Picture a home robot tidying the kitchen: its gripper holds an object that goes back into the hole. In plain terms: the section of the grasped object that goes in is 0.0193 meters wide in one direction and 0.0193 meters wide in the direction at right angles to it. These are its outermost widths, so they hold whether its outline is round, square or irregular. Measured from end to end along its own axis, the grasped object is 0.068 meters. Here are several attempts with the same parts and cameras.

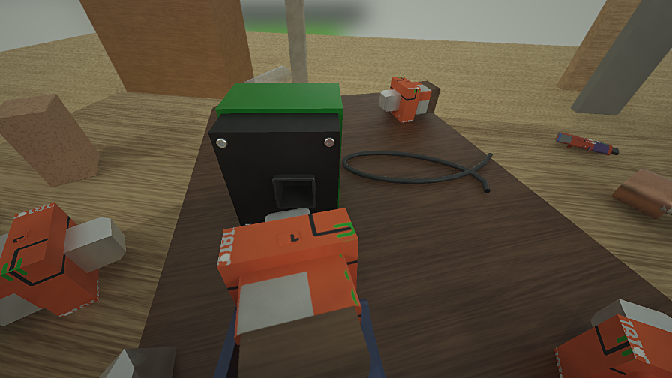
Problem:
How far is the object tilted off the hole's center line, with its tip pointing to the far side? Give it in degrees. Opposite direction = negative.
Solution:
7.7

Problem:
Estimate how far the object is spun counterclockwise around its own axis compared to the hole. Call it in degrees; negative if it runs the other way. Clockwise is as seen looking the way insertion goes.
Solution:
2.2

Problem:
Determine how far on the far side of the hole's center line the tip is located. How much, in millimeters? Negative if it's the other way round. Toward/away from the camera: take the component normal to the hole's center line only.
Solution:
-6
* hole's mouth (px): (295, 194)

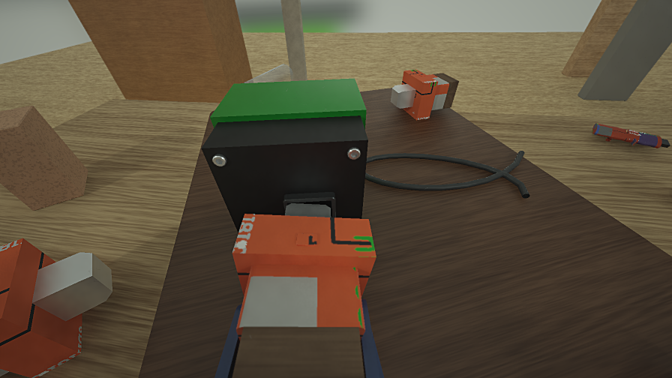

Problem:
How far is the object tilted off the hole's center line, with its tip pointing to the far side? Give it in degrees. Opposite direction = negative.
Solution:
0.9

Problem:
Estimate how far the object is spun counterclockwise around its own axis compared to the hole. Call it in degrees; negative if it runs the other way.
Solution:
-7.2

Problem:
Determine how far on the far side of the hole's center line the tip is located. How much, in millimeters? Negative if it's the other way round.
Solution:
-1
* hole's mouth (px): (311, 216)

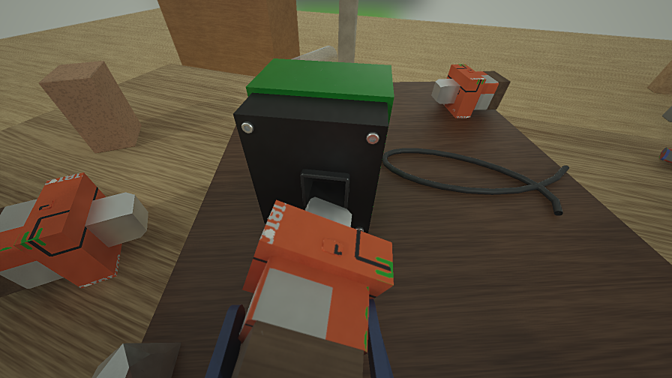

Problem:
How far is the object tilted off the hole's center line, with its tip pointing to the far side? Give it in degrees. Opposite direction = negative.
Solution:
0.1

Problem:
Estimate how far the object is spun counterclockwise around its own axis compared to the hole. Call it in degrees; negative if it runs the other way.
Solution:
-21.3

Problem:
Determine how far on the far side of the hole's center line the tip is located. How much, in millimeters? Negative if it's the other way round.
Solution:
0
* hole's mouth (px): (324, 194)

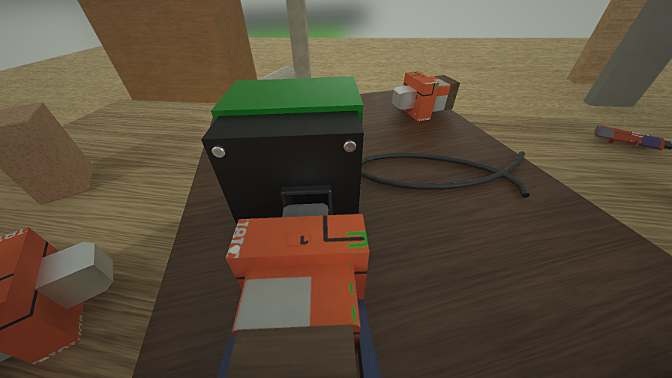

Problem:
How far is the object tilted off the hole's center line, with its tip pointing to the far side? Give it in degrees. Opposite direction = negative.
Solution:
0.0

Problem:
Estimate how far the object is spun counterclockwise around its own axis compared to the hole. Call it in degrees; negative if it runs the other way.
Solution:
0.0

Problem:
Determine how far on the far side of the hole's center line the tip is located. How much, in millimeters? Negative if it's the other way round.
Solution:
0
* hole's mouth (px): (308, 209)

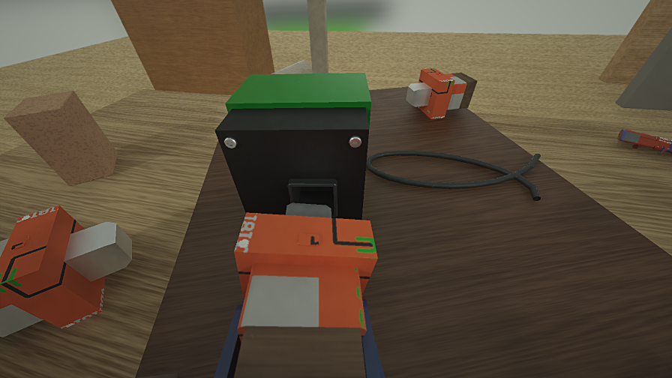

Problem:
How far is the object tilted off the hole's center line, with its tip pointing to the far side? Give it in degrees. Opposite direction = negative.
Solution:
1.7

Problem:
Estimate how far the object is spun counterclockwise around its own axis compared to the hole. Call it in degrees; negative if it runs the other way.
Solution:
-9.0

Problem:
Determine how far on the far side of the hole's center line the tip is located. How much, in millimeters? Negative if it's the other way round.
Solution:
0
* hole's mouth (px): (313, 202)

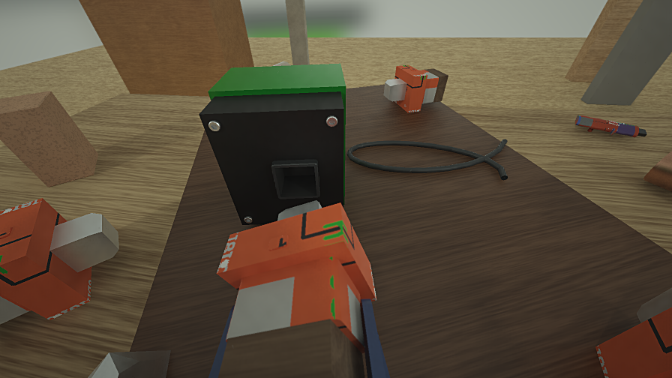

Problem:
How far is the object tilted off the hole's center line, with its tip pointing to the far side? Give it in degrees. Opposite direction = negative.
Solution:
0.0

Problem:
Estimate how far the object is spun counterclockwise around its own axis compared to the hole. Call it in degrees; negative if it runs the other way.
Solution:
18.8

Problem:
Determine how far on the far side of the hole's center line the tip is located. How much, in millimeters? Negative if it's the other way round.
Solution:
2
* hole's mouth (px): (296, 182)
